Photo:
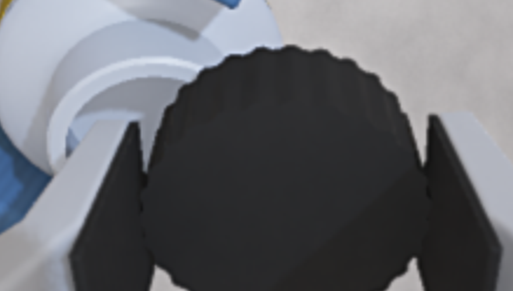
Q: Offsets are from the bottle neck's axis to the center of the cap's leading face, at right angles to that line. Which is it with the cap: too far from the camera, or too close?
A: Too far from the camera, 5.1 mm.

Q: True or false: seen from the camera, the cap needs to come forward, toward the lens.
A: True

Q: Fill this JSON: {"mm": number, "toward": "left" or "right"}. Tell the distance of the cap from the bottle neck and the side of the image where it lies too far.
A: {"mm": 17.4, "toward": "right"}

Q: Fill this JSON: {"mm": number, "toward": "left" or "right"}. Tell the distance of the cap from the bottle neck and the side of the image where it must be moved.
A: {"mm": 17.4, "toward": "left"}

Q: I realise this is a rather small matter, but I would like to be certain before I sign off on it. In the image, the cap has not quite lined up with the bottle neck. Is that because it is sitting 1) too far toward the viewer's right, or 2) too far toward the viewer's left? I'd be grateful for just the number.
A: 1

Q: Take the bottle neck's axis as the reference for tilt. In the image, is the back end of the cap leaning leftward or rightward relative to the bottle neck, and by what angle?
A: Leftward, 13°

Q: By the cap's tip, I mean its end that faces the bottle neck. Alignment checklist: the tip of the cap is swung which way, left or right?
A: right

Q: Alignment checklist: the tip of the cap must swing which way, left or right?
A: left

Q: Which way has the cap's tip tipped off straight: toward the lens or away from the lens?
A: Away from the lens, by 7°.
